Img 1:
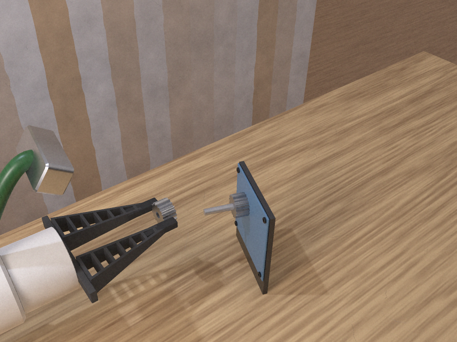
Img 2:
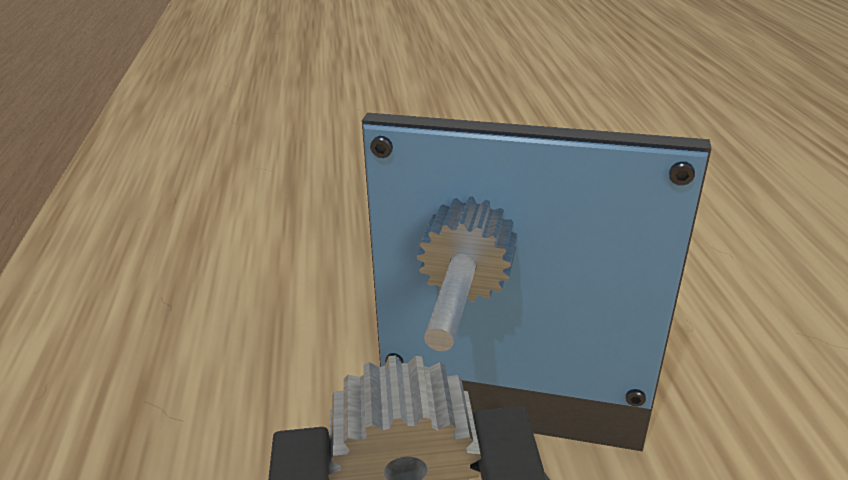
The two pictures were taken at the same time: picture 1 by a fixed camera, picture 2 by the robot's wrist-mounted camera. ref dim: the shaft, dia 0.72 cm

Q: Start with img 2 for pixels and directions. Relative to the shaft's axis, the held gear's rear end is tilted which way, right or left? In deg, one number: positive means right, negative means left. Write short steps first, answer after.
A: Leading end at (400, 407)
10 mm back along its center line: (403, 449)
If it were straight, that would be at (385, 448)
The difference has a component of 17.3 px right
At about 5.62 px/mm, that's 17.3 / 5.62 = 3.1 mm
Its rear end leans asin(3.1 / 10) = 18° that way, so its leading end points left
Final answer: 18
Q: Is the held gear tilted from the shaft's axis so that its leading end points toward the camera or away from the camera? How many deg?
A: away, 6 deg
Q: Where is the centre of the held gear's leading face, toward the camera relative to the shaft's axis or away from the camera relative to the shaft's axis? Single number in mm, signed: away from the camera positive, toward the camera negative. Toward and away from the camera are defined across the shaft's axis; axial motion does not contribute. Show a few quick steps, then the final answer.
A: Img 2: leading end at (400, 407), shaft at (438, 339)
Img 1: leading end at (170, 209), shaft at (204, 212)
Let g be the gap along the axis, d the offset away from img 2's camera, and s the offset to the right in img 2
s ≈ -3.3 mm
In img 2 it looks 14.4 mm out along the axis: 0.69 g + 0.73 d + 0.01 s = 14.4
In img 1 it looks 33.1 mm out along the axis: 0.98 g + 0.16 d - 0.09 s = 33.1
Solving: g = 35.8 mm, d = -14.0 mm
Final answer: -14.0
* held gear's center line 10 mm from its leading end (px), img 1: (162, 213)
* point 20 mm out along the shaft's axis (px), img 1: (185, 216)
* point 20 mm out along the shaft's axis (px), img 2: (419, 400)
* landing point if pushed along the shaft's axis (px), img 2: (439, 293)
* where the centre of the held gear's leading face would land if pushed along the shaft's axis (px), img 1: (204, 202)
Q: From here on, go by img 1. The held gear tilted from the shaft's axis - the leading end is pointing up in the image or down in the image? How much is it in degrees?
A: up, 12 deg
